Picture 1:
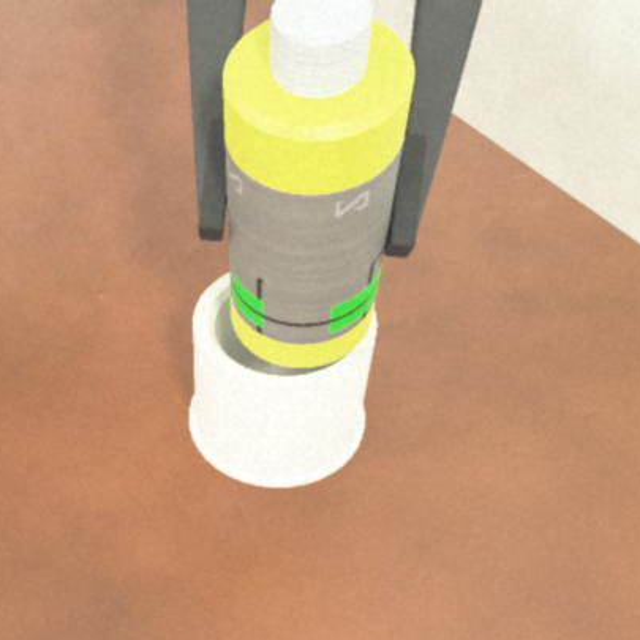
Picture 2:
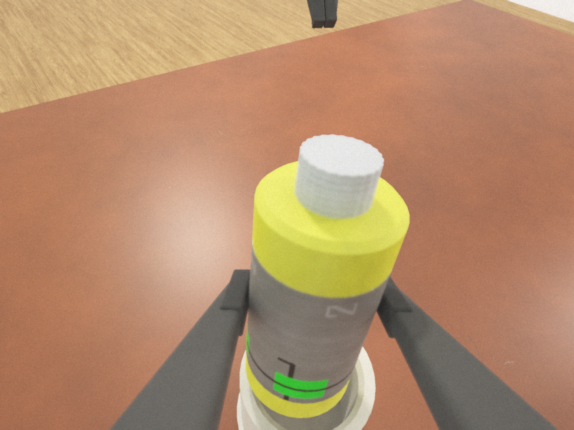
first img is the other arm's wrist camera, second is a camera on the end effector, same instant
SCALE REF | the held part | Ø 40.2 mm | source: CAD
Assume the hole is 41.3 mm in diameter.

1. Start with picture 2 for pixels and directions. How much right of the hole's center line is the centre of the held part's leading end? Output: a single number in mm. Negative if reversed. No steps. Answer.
-4.9
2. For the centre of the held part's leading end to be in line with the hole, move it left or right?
right
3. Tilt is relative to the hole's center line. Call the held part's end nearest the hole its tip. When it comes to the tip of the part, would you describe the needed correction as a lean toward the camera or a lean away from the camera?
Away
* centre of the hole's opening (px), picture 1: x=284, y=320
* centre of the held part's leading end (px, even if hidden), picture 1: x=301, y=314
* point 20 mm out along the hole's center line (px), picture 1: x=288, y=266
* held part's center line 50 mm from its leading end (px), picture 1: x=310, y=180
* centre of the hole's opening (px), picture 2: x=307, y=374
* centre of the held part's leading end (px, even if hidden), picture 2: x=296, y=366
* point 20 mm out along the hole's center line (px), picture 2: x=313, y=353
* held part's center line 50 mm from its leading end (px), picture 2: x=315, y=278
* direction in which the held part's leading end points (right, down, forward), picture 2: [-0.10, 0.79, 0.60]
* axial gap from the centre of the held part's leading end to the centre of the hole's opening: 4.0 mm
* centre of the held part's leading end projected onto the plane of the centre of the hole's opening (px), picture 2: x=295, y=370
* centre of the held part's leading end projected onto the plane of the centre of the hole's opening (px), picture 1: x=300, y=324
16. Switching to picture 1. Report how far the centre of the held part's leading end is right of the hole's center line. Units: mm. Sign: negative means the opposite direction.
4.7
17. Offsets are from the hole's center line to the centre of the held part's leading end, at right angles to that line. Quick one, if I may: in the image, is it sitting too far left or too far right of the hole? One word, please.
right
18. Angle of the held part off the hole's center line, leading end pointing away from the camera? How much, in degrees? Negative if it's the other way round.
9
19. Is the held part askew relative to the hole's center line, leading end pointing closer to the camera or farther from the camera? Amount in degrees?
farther, 9 deg
